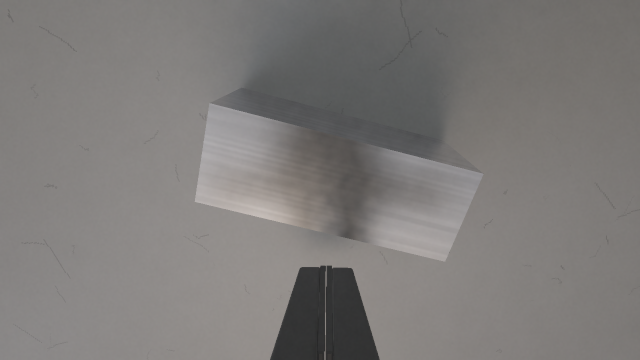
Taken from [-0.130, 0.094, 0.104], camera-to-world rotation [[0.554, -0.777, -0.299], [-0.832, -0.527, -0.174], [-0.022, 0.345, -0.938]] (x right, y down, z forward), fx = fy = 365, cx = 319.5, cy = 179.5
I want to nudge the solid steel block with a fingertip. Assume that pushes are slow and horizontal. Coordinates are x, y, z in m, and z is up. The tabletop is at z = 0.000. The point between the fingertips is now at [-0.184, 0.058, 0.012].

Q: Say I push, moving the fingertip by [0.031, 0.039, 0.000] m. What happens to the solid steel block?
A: It slides, and turns clockwise by about 30° (seen from above).

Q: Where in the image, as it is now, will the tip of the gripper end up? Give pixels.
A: [266, 117]

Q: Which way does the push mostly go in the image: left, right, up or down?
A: up

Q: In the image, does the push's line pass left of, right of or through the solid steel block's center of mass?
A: Left of it

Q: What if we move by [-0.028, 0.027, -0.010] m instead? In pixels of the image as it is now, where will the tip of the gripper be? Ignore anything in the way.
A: [213, 278]

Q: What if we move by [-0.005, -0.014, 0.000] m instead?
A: [354, 309]
